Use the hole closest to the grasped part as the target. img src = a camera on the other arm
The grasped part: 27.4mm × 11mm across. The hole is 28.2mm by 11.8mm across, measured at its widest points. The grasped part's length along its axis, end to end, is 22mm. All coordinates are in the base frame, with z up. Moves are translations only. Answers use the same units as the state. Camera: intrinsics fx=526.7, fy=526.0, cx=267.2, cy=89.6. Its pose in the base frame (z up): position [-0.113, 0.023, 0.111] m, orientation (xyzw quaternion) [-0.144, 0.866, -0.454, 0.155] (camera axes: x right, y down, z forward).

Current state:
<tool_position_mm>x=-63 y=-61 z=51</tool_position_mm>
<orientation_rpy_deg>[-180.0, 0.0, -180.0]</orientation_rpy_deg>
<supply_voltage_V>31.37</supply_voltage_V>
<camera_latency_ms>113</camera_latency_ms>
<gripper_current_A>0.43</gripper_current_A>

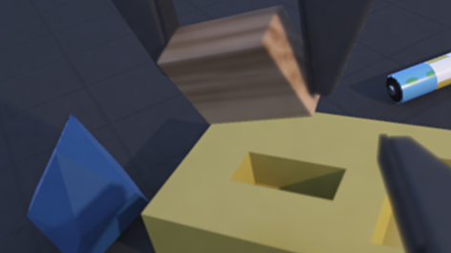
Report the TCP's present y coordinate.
-61

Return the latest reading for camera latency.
113 ms

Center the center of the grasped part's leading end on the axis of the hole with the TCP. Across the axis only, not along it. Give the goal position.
x=-63 y=-66 z=51
